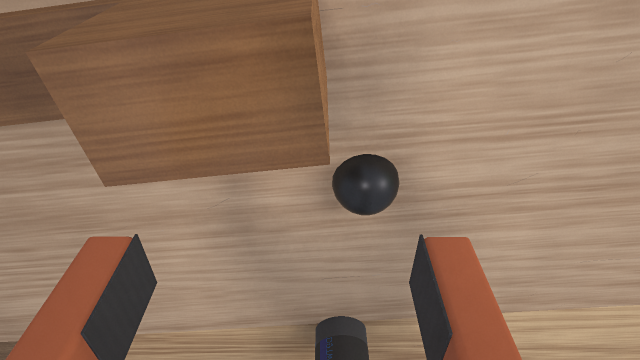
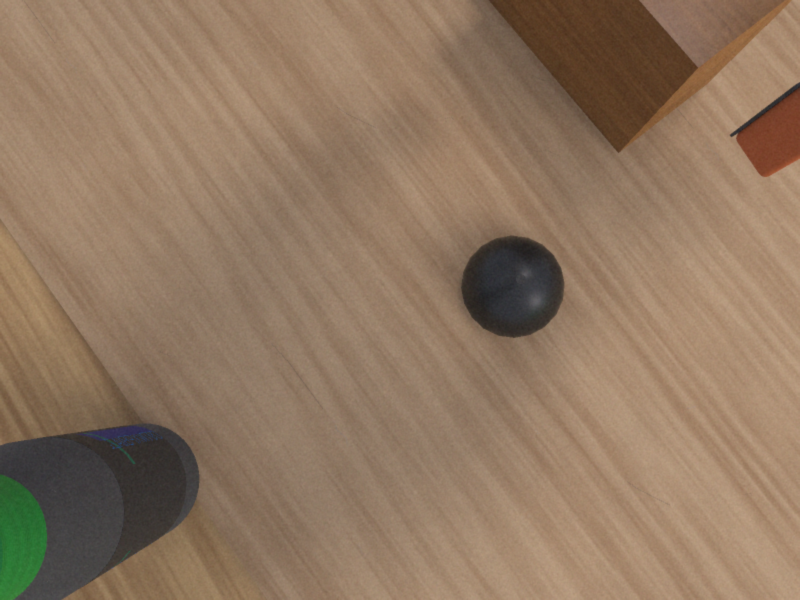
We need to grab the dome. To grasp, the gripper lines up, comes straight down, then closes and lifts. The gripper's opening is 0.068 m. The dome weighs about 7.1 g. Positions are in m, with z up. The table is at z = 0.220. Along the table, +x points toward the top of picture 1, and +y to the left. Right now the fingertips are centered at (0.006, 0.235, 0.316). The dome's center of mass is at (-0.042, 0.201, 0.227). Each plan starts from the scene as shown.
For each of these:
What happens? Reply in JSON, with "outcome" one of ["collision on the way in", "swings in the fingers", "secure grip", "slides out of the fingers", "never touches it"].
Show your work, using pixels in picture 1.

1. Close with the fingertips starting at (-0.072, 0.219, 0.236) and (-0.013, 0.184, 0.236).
Open fingertips: (330, 242) and (409, 153)
Their height above the table: 0.016 m
Way in: clear.
The fingers overlap it by 0.002 m from their tips.
They meet a corner or a slope.
That's too steep for friction to hold.
Answer: {"outcome": "slides out of the fingers"}

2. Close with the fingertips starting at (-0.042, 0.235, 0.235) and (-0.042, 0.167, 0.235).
Open fingertips: (300, 199) and (435, 199)
Their height above the table: 0.015 m
Way in: clear.
The fingers overlap it by 0.003 m from their tips.
They meet a corner or a slope.
That's too steep for friction to hold.
Answer: {"outcome": "slides out of the fingers"}
